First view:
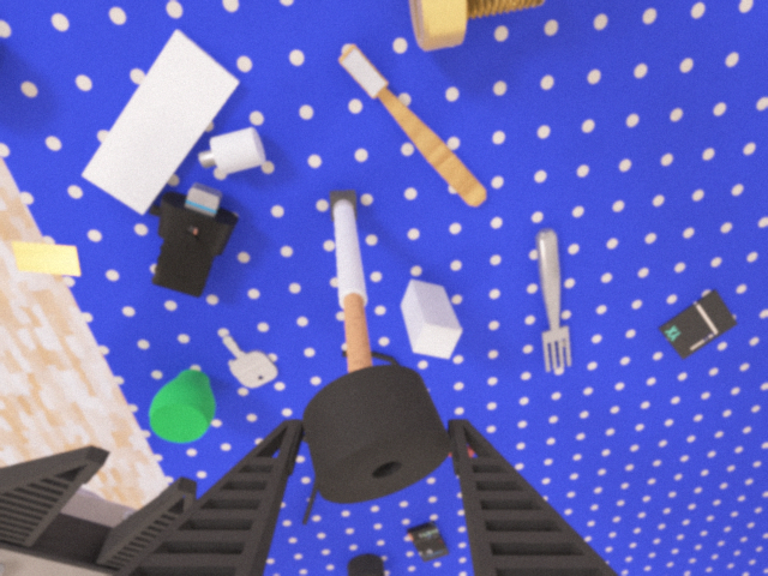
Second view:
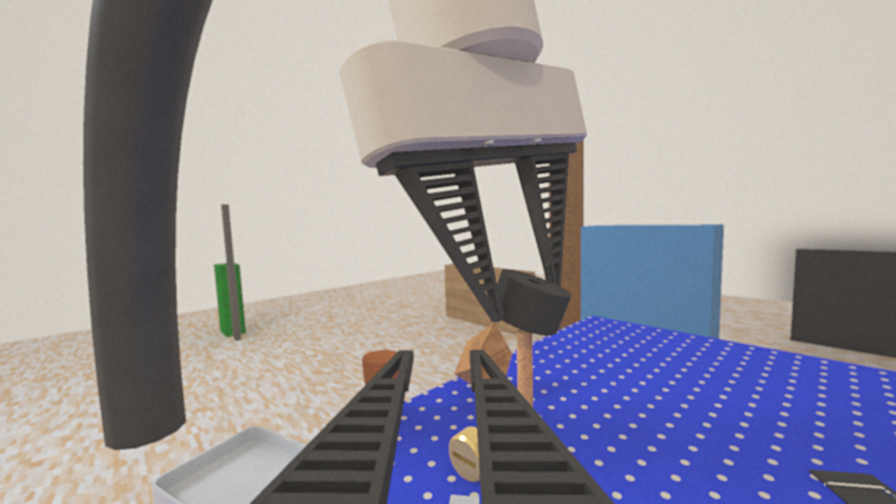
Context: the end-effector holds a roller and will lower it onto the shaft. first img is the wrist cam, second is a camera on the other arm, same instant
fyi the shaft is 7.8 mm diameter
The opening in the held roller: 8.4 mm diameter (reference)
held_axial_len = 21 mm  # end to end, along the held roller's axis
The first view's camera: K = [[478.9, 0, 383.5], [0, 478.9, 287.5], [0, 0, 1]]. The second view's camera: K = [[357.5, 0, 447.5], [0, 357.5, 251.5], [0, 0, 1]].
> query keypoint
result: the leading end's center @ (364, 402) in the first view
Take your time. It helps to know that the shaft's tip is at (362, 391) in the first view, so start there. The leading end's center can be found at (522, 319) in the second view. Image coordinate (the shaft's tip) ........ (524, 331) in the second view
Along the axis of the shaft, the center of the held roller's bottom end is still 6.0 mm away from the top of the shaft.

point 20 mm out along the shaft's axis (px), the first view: (368, 443)
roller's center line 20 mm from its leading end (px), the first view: (386, 467)
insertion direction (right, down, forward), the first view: [-0.11, -0.50, 0.86]
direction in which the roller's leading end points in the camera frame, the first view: [-0.32, -0.69, 0.65]
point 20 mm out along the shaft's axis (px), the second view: (524, 292)
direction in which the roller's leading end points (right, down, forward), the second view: [-0.30, 0.94, 0.17]
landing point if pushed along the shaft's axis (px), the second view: (522, 330)
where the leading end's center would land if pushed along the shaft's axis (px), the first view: (362, 387)

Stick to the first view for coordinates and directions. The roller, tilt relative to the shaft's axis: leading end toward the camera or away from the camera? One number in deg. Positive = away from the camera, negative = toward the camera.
-16

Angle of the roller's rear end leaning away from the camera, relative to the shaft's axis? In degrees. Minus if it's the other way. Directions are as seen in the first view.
16

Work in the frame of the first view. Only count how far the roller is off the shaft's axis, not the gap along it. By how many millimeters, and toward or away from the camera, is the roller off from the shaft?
1 mm toward the camera.
